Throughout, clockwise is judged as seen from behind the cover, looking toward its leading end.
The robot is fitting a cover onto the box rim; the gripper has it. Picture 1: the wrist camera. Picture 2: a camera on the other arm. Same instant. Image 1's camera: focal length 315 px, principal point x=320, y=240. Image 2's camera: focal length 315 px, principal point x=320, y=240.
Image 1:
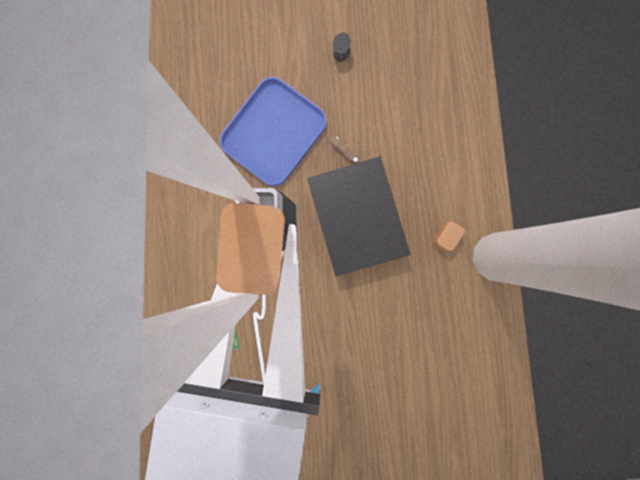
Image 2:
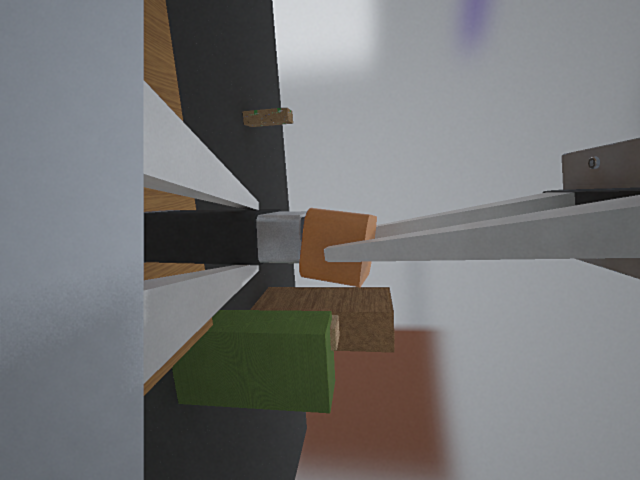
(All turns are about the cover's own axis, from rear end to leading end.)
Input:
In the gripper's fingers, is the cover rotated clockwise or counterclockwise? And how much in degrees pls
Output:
4.4° clockwise

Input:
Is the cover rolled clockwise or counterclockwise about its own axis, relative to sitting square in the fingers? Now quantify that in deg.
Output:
4.4° clockwise
